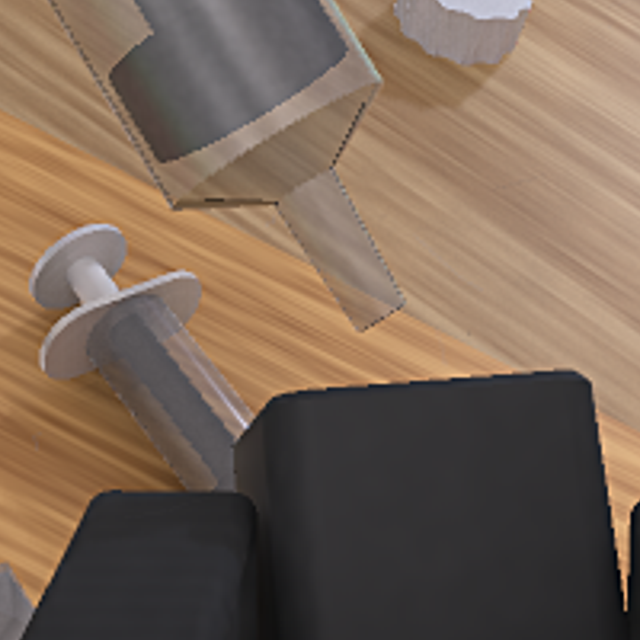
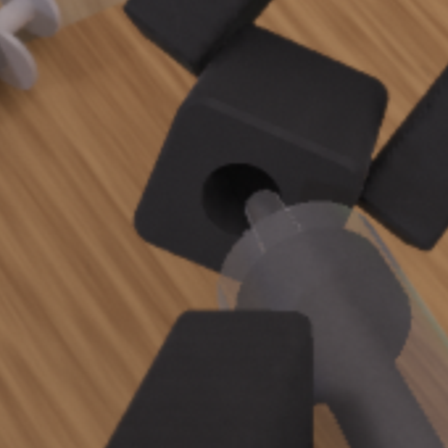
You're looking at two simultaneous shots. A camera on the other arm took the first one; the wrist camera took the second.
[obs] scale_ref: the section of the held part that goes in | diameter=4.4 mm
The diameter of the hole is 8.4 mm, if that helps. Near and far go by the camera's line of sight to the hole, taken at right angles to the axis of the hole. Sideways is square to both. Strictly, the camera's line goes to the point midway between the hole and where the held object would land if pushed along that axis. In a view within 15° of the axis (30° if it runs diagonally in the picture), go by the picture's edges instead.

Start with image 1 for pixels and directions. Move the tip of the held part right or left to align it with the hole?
Right
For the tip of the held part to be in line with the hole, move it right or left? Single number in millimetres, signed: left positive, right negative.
-1.4
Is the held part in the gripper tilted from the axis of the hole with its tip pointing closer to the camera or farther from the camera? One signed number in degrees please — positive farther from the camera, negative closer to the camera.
13.8
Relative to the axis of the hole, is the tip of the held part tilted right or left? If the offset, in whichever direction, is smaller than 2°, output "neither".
Right
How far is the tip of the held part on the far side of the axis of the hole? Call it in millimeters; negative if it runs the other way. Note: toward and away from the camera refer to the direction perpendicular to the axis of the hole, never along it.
-3.6
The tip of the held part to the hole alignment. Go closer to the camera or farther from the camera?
Farther
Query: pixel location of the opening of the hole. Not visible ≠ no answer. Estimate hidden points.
(414, 403)
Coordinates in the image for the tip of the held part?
(382, 318)
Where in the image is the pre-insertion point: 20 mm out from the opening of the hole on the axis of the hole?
(380, 109)
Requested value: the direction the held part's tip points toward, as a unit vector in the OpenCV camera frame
[0.52, 0.85, -0.09]
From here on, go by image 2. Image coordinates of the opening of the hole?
(241, 200)
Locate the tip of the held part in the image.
(262, 206)
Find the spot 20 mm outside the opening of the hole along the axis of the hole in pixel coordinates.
(190, 305)
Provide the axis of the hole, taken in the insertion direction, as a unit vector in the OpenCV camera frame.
[0.06, -0.32, 0.95]
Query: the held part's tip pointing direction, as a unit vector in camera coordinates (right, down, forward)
[-0.41, -0.38, 0.83]
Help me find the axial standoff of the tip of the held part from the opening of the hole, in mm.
4.9 mm
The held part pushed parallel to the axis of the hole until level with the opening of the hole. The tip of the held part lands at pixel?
(272, 183)
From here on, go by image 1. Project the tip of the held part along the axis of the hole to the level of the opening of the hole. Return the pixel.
(391, 397)
